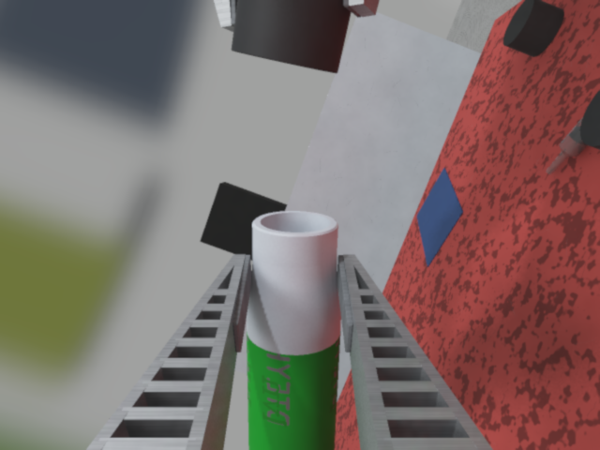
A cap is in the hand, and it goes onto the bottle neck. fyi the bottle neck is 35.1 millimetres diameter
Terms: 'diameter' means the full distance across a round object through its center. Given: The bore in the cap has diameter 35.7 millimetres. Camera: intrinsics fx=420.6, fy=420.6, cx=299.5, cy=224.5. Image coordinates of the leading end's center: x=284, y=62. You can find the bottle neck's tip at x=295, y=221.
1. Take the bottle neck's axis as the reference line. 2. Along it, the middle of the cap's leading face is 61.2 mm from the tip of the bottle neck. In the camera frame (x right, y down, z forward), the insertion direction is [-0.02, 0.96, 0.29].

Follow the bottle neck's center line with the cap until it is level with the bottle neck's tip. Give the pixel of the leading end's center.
x=283, y=219
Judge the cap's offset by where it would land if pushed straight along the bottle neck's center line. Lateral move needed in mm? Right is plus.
4.9 mm
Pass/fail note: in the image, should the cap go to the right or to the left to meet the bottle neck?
To the right
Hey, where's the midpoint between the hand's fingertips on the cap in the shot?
x=295, y=21
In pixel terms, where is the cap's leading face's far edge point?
x=286, y=61
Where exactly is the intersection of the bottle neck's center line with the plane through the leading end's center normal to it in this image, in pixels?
x=298, y=61
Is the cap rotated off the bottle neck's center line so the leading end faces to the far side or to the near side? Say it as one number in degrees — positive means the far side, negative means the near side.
5
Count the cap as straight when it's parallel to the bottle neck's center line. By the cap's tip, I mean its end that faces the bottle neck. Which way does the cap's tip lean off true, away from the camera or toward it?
Away
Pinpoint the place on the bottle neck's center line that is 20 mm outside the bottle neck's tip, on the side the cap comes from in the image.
x=296, y=173
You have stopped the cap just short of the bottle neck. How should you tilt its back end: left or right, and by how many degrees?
Left, 10°
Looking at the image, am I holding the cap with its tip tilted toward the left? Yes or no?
Yes
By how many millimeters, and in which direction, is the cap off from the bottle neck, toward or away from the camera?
2.9 mm away from the camera
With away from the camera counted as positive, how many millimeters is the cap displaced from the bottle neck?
2.9 mm
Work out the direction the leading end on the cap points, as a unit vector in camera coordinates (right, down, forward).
[-0.20, 0.91, 0.36]
